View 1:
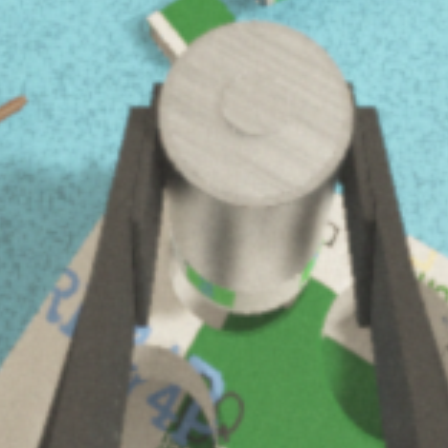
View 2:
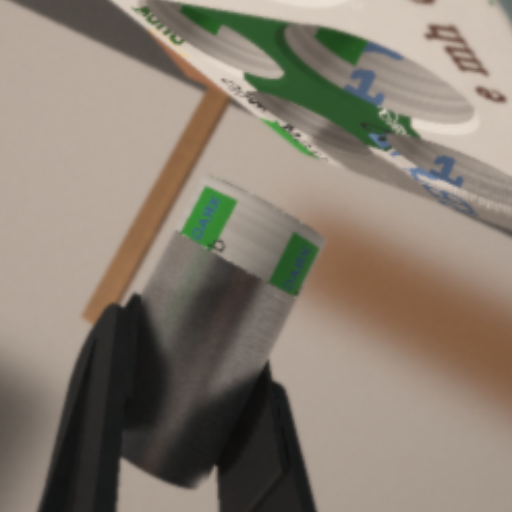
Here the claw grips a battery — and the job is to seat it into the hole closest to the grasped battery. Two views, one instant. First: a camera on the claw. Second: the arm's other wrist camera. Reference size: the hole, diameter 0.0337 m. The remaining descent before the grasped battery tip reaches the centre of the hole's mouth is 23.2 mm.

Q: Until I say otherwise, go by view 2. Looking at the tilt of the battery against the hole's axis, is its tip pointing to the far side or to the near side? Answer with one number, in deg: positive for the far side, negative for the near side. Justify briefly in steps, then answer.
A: If it were straight, the battery would be seen about 86° from end-on
It's seen about 86° from end-on
Its rear end leans 86 - 86 = 0°
=> 0

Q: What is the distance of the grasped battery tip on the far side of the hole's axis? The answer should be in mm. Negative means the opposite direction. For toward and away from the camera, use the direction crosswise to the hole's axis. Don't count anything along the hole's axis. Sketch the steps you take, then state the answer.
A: View 2: tip at (264, 206), hole at (308, 127)
View 1: tip at (246, 228), hole at (237, 250)
Let g be the gap along the axis, d the offset away from view 2's camera, and s the offset to the right in view 2
s ≈ -0.6 mm
In view 2 it looks 22.1 mm out along the axis: 0.98 g + 0.2 d = 22.1
In view 1 it looks 4.3 mm out along the axis: 0.29 g + 0.88 d - 0.38 s = 4.3
Solving: g = 23.2 mm, d = -3.0 mm
=> -3.0
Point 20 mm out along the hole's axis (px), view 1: (239, 220)
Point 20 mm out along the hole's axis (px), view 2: (272, 197)
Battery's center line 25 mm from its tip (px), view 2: (216, 300)
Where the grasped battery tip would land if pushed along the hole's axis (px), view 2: (307, 124)
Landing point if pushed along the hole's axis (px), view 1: (244, 262)

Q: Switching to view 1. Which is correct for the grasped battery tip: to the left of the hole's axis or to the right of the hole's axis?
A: Right

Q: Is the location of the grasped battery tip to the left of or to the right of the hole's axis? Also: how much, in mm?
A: 1.8 mm right
